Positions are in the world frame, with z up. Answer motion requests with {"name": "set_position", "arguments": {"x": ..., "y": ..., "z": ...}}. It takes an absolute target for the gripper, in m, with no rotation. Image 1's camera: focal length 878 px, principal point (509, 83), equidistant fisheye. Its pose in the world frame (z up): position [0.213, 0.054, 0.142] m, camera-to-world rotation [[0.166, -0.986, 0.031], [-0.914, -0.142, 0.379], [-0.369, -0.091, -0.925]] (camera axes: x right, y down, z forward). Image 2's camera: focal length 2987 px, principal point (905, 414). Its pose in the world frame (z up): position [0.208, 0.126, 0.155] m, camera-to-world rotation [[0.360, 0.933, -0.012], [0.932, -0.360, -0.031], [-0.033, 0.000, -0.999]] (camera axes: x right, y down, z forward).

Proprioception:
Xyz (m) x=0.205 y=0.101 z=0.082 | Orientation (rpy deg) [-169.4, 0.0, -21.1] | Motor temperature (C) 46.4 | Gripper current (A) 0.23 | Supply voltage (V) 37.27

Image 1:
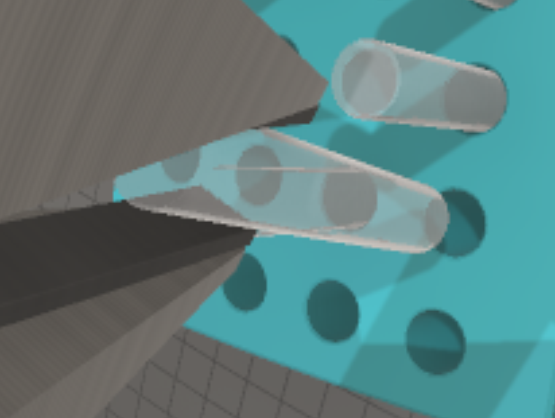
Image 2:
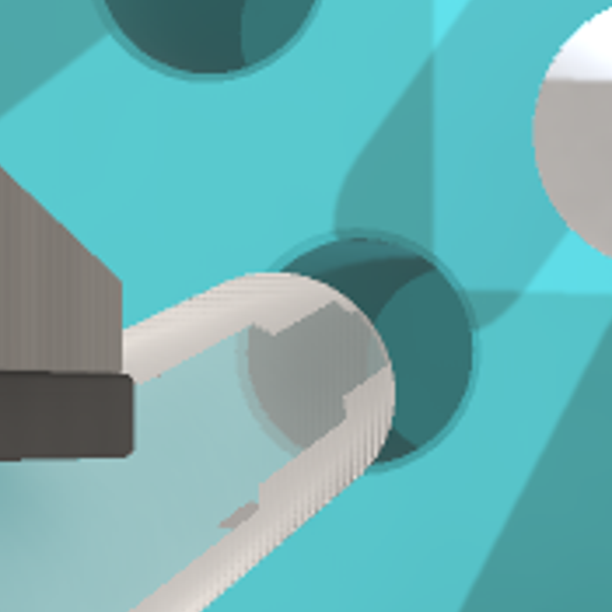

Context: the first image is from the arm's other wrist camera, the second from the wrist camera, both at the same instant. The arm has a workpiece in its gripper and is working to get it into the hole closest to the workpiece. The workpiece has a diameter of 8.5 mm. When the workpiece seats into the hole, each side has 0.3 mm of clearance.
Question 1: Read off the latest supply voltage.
37.27 V

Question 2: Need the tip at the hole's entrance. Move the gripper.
{"name": "set_position", "arguments": {"x": 0.204, "y": 0.102, "z": 0.070}}
